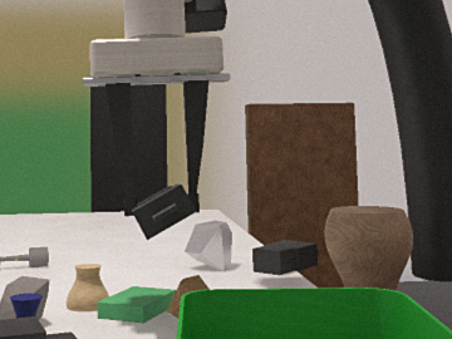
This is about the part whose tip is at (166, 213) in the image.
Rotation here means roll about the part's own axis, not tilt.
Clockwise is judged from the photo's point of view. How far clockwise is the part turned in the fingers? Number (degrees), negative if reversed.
-27

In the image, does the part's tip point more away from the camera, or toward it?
toward

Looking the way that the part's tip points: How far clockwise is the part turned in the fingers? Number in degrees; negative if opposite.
27
